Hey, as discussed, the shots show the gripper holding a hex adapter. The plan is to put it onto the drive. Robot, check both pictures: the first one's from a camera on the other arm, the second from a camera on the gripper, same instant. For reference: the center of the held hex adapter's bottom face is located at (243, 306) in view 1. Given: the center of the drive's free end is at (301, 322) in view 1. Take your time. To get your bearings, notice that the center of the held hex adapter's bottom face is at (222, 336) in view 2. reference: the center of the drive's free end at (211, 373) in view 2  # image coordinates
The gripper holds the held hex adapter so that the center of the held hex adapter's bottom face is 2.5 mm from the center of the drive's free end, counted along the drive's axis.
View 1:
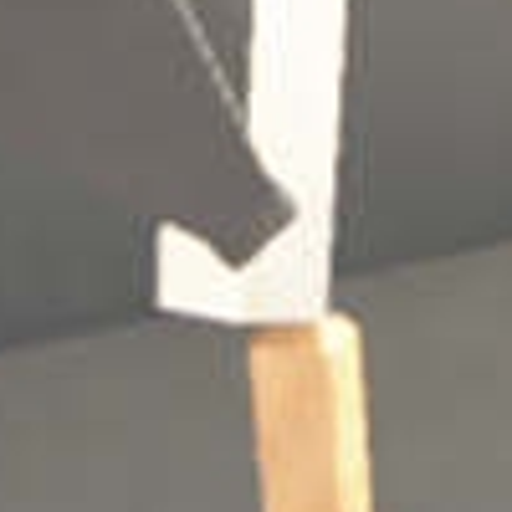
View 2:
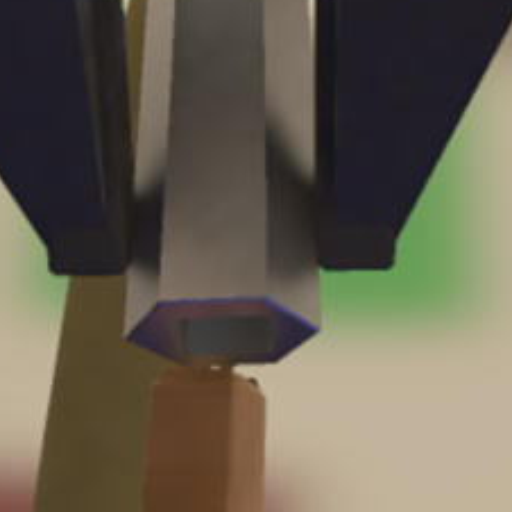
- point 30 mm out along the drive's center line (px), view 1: (279, 41)
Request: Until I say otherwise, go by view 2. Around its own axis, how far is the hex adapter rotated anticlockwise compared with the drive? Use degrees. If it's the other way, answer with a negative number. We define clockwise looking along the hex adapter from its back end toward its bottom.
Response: 16
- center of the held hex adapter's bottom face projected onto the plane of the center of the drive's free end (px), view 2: (221, 361)
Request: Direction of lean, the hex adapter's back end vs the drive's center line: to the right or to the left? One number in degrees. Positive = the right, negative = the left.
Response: -2
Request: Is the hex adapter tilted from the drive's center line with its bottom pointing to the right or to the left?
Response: right
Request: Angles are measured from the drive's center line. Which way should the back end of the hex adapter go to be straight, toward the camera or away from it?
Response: Toward the camera, by 8°.
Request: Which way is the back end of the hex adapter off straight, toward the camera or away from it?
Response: Away from the camera, by 8°.
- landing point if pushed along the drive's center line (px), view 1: (245, 328)
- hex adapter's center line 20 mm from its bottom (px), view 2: (225, 167)
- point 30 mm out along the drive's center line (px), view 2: (224, 118)
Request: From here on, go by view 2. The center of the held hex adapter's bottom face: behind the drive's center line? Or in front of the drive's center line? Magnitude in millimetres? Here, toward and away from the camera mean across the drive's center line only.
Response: 6 mm in front
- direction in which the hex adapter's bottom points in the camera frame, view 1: [-0.10, 0.94, 0.31]
